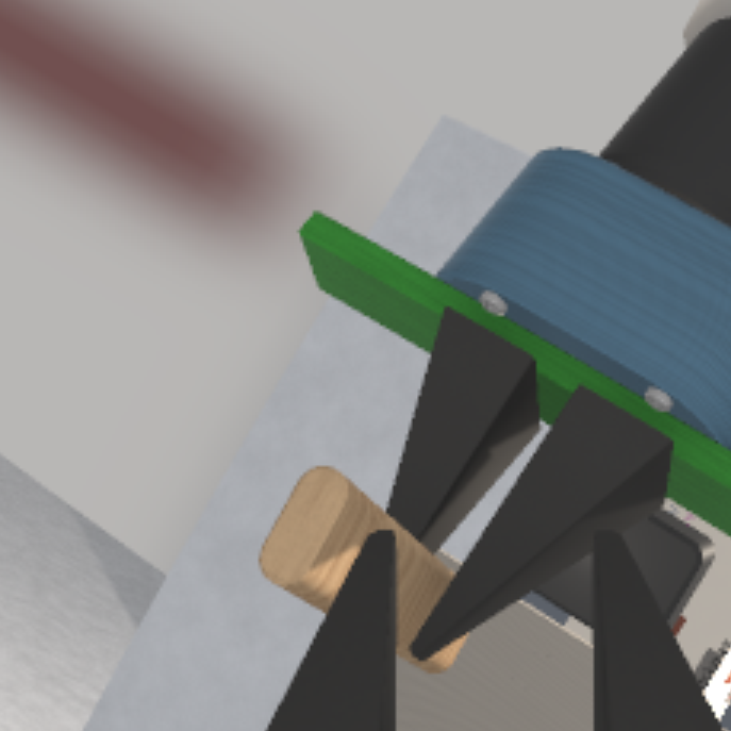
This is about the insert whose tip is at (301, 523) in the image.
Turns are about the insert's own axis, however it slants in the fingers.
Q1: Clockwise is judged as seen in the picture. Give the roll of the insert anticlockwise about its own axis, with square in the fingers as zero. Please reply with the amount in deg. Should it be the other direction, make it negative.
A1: 6
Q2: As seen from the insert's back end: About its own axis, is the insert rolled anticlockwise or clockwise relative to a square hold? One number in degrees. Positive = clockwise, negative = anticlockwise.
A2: 6
